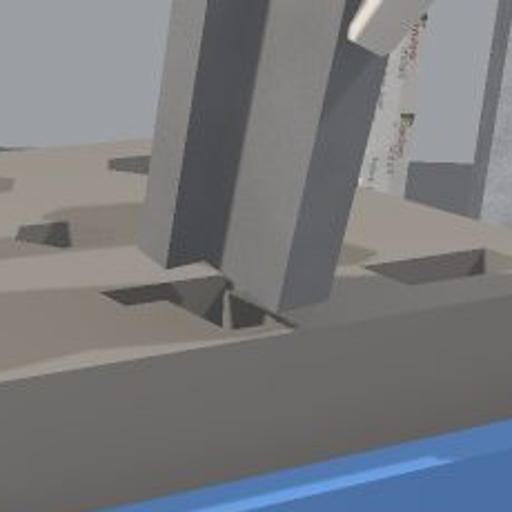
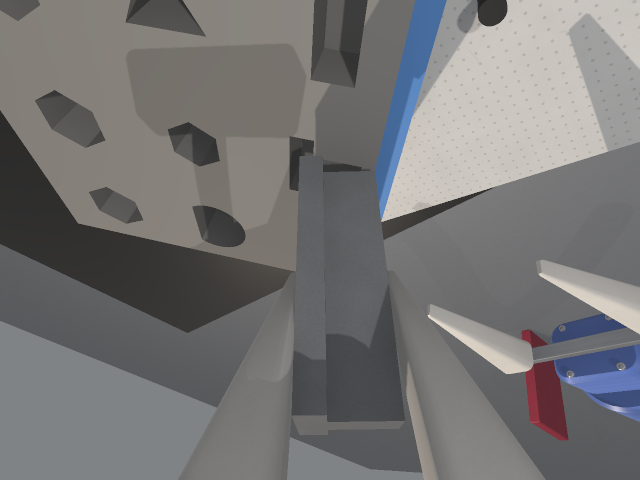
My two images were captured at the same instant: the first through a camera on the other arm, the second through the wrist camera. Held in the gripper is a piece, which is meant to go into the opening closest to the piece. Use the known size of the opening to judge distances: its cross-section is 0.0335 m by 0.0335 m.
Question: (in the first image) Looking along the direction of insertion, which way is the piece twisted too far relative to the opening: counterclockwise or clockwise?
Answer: counterclockwise

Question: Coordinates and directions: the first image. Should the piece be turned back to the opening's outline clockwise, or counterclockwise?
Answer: clockwise

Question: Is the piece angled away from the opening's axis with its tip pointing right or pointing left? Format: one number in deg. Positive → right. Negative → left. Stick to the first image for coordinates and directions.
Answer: -6

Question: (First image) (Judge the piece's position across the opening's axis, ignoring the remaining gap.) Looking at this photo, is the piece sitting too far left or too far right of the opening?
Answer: It's sitting too far right.

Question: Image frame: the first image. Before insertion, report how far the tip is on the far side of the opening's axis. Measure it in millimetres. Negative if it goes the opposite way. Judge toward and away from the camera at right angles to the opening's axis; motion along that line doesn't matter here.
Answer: -4.3

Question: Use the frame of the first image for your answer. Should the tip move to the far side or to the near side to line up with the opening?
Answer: Far side

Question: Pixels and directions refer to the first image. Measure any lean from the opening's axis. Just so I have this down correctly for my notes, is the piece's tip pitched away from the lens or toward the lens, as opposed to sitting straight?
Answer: Away

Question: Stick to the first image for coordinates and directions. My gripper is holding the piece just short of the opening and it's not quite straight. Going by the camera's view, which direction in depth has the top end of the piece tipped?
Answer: Toward the camera
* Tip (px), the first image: (250, 269)
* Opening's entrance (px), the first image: (210, 302)
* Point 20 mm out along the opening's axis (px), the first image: (217, 204)
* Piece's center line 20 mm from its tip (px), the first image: (269, 173)
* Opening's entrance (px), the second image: (324, 171)
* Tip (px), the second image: (337, 182)
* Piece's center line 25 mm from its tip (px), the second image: (339, 227)
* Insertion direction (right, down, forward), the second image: [0.21, -0.78, 0.59]
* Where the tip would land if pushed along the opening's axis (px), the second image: (341, 169)
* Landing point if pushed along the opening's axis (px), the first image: (246, 310)

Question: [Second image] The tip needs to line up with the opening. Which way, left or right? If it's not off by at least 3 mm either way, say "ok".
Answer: Left

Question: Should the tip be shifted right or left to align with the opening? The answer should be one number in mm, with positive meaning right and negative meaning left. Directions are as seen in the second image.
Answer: -7.3
